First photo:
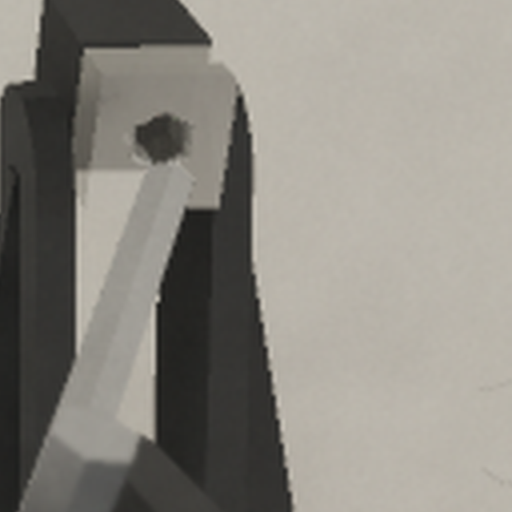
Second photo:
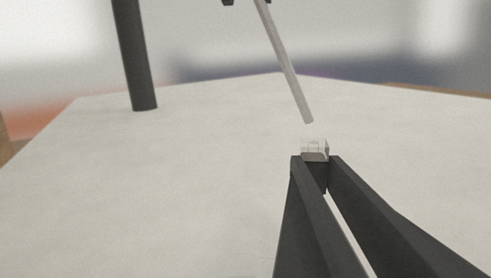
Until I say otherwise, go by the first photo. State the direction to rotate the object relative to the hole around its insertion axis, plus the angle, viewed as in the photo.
counterclockwise, 10°

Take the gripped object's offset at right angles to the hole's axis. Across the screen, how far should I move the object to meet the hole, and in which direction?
2.2 mm to the right

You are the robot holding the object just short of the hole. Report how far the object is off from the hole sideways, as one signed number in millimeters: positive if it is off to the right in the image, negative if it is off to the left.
-2.2 mm

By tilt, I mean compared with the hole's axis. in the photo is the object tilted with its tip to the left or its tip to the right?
right

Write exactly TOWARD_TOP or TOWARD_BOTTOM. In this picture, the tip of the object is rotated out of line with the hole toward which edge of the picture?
TOWARD_TOP

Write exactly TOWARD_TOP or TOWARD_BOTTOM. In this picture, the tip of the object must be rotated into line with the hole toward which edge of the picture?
TOWARD_BOTTOM
